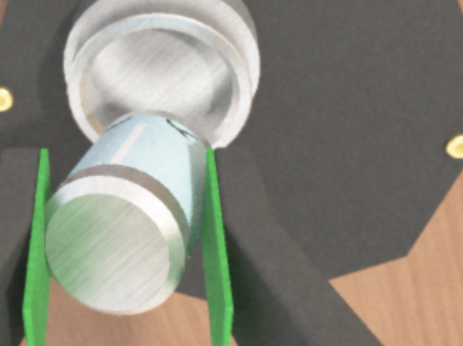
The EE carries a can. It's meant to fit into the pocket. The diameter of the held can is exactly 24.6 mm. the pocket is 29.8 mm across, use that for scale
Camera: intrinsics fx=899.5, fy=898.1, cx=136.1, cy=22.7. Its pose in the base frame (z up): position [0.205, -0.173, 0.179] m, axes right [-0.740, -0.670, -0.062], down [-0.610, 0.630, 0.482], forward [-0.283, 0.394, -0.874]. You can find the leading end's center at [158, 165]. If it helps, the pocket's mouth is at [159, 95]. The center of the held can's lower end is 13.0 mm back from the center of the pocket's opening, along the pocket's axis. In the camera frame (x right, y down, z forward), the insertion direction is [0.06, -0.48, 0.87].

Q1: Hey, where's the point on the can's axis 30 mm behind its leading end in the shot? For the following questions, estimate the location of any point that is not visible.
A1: [114, 239]

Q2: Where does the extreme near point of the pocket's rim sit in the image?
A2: [163, 32]

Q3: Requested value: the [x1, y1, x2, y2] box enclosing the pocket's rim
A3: [86, 32, 232, 154]

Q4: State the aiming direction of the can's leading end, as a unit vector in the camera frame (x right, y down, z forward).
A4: [0.26, -0.25, 0.93]

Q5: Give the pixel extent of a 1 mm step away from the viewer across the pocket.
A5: 4.1

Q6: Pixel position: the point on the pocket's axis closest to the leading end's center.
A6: [156, 133]

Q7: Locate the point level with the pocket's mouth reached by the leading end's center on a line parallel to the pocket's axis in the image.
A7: [160, 126]

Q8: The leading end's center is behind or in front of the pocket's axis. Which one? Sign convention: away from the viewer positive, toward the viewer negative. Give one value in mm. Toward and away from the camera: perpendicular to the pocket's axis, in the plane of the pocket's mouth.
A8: 7.5

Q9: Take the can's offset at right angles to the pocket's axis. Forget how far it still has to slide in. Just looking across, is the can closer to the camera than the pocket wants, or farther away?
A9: farther away

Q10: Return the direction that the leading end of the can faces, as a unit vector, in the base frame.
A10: [-0.30, 0.03, -0.95]

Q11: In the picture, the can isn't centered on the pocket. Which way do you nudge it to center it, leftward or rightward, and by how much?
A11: Leftward, 0.8 mm

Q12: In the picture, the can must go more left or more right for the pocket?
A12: More left

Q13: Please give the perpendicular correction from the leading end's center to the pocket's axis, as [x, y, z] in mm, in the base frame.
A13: [5.4, -5.3, 0.0]

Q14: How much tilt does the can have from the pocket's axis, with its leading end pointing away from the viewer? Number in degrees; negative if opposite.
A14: 13

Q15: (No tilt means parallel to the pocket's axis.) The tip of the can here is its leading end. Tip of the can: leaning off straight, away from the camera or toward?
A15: Away

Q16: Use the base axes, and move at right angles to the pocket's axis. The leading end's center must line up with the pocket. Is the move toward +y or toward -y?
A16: -y

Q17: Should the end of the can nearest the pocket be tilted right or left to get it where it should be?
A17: left
